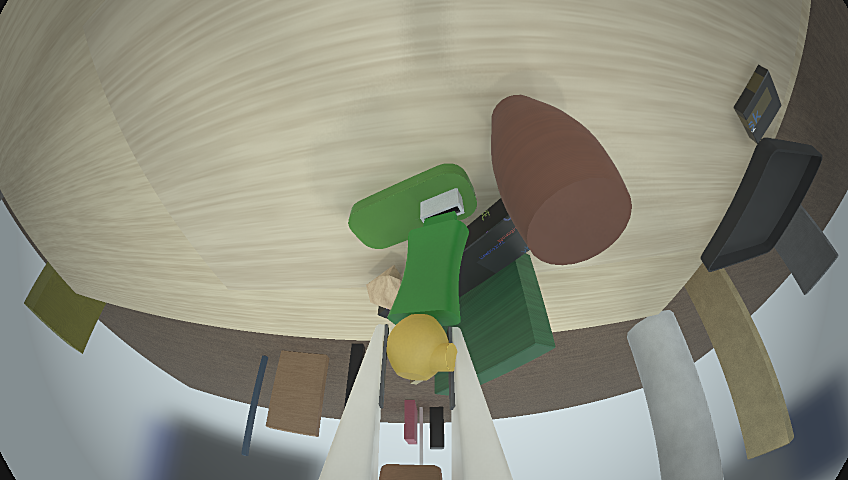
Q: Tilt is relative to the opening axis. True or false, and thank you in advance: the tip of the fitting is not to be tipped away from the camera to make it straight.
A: False
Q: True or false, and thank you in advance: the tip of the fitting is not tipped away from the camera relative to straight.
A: True
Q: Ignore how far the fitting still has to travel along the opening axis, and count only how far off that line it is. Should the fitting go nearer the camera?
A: No
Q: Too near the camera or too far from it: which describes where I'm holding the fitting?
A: Too near the camera.
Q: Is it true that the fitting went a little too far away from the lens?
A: No
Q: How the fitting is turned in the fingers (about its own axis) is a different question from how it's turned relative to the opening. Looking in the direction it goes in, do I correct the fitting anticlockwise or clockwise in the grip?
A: clockwise
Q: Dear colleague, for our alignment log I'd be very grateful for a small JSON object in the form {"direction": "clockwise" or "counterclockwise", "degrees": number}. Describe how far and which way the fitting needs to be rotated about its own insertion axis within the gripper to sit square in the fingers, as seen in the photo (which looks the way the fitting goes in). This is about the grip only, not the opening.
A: {"direction": "clockwise", "degrees": 32}
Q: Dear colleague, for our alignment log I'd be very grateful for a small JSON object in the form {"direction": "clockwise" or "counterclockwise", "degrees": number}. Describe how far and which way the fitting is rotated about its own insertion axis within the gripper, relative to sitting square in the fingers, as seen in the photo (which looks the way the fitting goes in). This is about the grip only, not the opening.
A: {"direction": "counterclockwise", "degrees": 32}
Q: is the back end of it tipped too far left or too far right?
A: left
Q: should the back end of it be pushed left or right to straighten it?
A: right
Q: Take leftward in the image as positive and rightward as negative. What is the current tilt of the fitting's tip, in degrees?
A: -10°
